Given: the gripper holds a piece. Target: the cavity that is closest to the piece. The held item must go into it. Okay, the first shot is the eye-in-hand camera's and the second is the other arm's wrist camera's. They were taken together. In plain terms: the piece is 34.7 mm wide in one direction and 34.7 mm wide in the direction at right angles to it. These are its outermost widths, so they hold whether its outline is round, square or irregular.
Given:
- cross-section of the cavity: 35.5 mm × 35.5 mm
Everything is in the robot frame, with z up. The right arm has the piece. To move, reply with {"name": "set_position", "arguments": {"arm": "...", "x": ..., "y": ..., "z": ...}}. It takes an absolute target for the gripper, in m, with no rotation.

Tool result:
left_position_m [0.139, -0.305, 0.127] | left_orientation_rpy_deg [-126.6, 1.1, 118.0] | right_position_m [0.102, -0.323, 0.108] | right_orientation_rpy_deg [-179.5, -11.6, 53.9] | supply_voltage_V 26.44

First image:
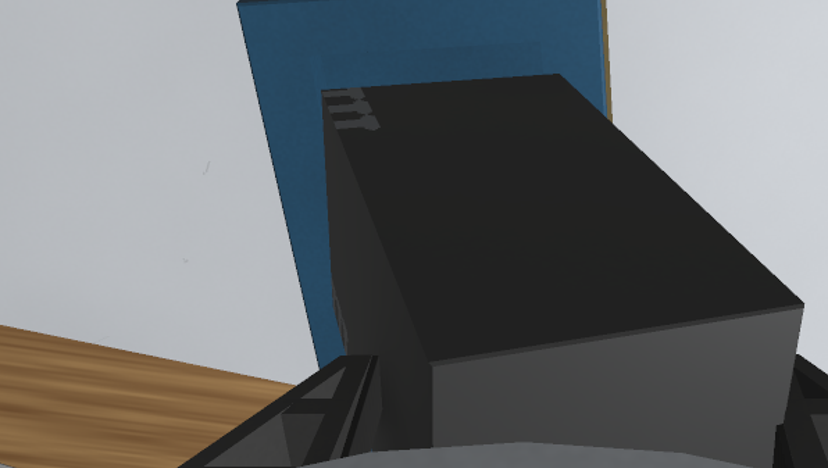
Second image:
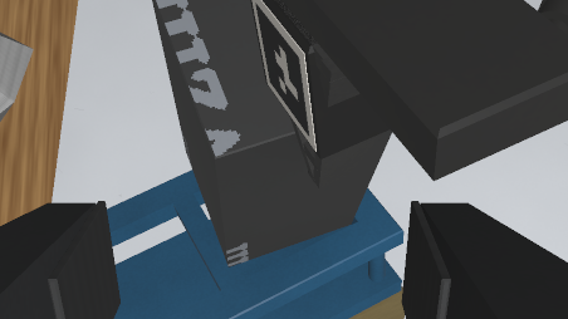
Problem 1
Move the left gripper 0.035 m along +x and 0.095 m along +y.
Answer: {"name": "set_position", "arguments": {"arm": "left", "x": 0.174, "y": -0.210, "z": 0.127}}
